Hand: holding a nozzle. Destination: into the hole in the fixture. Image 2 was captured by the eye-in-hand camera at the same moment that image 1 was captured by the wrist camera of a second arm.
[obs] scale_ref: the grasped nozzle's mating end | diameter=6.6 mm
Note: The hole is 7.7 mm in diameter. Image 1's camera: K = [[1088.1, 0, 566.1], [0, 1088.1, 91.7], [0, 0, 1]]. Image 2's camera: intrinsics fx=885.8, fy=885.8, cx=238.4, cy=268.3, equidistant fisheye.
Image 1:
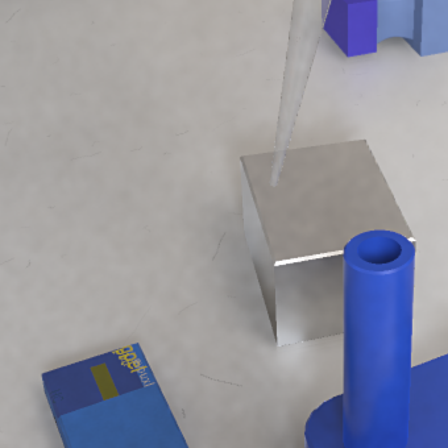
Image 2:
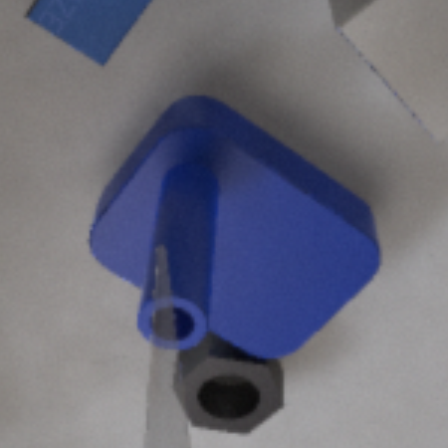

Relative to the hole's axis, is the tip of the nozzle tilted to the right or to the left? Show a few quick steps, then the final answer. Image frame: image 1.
Tip at (273, 184)
30 mm back along its center line: (304, 34)
If it were straight, that would be at (267, 31)
The difference has a component of 37.5 px to the right
At about 6.33 px/mm, that's 37.5 / 6.33 = 5.9 mm
Its tail end leans asin(5.9 / 30) = 11° that way, so its tip points to the left
Final answer: Left
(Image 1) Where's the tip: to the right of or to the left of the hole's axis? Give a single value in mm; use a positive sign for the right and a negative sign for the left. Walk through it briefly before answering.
Tip at (273, 184), hole at (379, 250)
Gap along the axis ≈ 7.6 mm
Pushed straight in, it lands at (274, 219)
Its miss has a component of 104.4 px to the left
Scale that way ≈ 5.79 px/mm
Offset = 104.4 / 5.79 = 18.0 mm
Final answer: -18.0
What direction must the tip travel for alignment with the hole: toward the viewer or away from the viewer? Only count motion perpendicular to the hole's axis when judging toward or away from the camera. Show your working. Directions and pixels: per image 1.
Image 1: tip at (273, 184), hole at (379, 250)
Image 2: tip at (161, 248), hole at (172, 324)
Let g be the gap along the axis, d the offset away from image 1's camera, and s the offset to the right in image 1
s ≈ -18.0 mm
In image 1 it looks 11.6 mm out along the axis: 0.79 g + 0.61 d + 0.04 s = 11.6
In image 2 it looks -11.0 mm out along the axis: 0.63 g - 0.48 d + 0.61 s = -11.0
Solving: g = 7.7 mm, d = 10.2 mm
Final answer: Toward
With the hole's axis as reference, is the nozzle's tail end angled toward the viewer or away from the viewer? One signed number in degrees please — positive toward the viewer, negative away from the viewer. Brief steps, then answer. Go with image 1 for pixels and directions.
If it were straight, the nozzle would be seen about 56° from end-on
It's seen about 56° from end-on
Its tail end leans 56 - 56 = 0°
Final answer: 0
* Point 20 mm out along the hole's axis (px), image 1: (381, 153)
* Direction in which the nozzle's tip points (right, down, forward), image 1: [-0.29, 0.85, 0.43]
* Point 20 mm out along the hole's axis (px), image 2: (162, 405)
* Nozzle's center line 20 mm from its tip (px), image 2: (164, 351)
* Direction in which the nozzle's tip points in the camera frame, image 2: [-0.08, -0.71, 0.70]
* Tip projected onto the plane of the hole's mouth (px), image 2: (166, 221)
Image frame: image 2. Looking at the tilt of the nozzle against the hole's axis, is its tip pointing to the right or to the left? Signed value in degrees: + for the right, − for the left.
-7
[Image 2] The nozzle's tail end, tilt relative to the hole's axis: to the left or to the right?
Right
